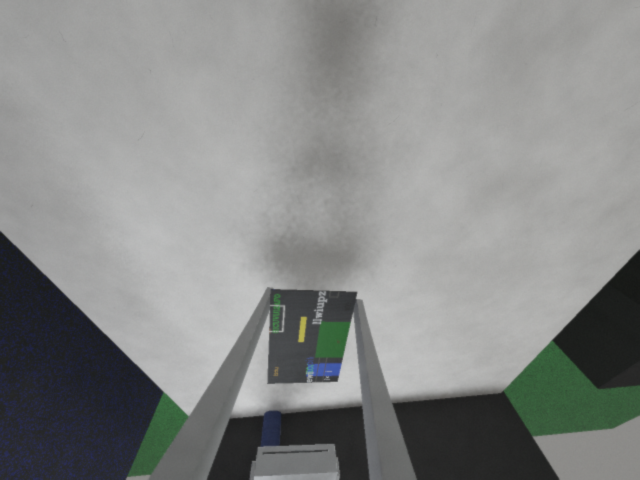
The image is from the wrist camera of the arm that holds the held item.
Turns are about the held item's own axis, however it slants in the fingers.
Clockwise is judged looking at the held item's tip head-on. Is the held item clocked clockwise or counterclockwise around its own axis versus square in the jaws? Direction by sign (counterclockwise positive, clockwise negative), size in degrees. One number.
-10

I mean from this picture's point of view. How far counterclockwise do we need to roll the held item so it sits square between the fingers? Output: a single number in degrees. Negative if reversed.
-10

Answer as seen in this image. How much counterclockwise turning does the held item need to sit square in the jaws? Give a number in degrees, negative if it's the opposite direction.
-10
